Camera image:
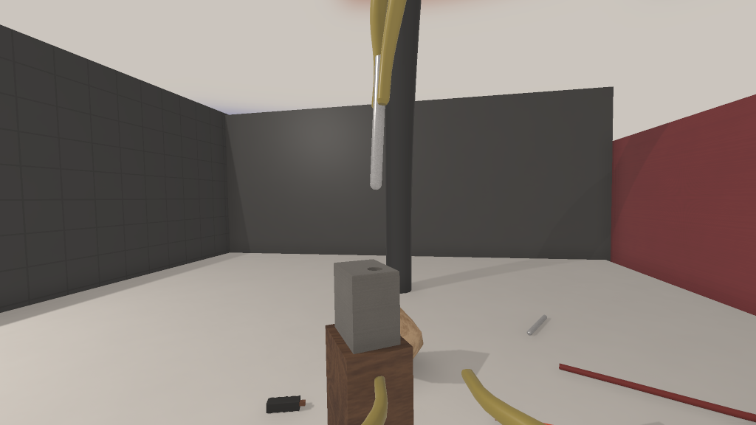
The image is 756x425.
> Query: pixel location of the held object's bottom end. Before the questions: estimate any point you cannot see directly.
(375, 189)
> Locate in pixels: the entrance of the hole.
(375, 268)
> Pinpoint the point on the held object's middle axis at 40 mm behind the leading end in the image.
(378, 118)
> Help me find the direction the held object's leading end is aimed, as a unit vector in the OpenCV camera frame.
[-0.04, 1.00, 0.02]
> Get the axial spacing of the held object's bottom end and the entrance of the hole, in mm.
44.0 mm
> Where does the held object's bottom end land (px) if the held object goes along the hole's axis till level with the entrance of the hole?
(376, 266)
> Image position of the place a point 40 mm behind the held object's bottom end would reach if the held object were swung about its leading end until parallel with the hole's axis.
(374, 118)
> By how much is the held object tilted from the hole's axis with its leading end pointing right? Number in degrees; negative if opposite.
-3.3
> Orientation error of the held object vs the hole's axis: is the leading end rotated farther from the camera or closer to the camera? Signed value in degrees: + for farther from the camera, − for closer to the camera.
-1.6
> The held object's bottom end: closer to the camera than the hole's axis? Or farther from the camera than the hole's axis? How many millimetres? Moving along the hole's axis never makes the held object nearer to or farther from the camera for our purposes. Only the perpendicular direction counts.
Can't tell exactly from this view: somewhere between 4.0 mm closer and 7.0 mm farther. A closer look or another angle would help.
